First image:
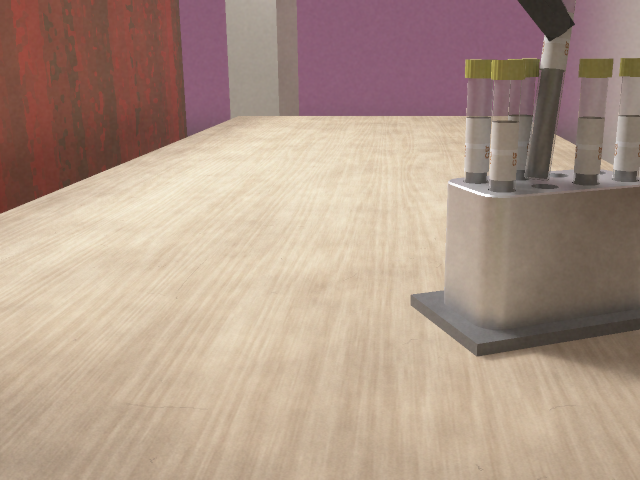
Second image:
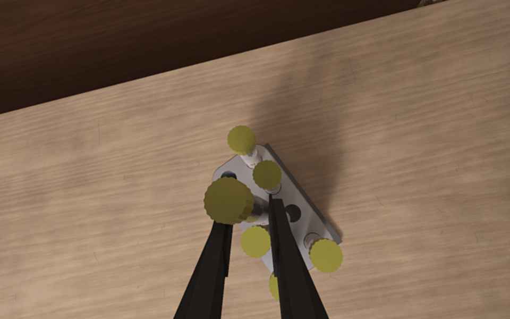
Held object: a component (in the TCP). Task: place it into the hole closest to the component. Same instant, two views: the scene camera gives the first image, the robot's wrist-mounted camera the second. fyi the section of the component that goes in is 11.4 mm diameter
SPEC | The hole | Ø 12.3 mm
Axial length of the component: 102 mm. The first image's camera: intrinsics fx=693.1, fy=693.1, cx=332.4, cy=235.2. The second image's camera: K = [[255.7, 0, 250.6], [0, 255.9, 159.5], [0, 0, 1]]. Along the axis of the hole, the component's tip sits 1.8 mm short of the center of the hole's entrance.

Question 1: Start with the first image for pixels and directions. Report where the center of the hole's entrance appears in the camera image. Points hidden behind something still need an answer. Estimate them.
[544, 186]
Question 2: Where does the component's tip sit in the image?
[536, 179]
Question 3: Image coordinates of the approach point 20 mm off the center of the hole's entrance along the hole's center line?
[547, 142]
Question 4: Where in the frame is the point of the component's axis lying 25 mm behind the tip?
[544, 125]
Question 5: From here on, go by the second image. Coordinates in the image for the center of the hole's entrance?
[292, 213]
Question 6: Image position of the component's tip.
[281, 219]
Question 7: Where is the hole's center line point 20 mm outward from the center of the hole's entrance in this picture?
[292, 213]
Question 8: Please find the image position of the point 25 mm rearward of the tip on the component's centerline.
[274, 216]
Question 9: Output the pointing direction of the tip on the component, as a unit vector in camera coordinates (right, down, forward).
[0.28, 0.27, 0.92]
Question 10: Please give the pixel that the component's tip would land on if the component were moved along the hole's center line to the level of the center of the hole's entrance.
[282, 219]
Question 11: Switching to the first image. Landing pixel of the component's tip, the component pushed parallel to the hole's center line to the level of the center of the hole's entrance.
[536, 183]
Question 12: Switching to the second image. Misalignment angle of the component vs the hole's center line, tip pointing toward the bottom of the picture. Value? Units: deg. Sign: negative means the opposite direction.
4
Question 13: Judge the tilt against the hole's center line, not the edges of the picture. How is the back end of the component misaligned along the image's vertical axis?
Tilted up
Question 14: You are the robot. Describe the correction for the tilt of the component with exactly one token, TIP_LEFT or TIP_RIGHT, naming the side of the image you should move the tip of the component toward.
TIP_LEFT
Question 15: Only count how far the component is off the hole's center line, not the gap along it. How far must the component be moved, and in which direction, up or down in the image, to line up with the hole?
3.8 mm up
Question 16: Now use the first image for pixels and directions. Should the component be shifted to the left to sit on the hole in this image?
No
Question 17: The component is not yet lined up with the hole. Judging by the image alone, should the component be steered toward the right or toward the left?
Toward the right
